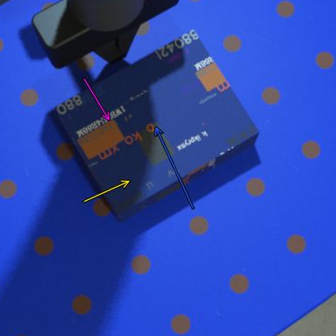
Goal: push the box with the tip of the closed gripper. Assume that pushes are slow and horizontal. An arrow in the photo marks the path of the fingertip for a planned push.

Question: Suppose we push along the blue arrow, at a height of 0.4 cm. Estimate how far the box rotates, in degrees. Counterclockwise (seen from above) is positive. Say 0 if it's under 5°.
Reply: 0

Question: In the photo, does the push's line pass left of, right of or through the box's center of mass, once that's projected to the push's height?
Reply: Through it

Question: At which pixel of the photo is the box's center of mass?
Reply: (156, 126)

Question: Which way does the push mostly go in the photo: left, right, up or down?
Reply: up
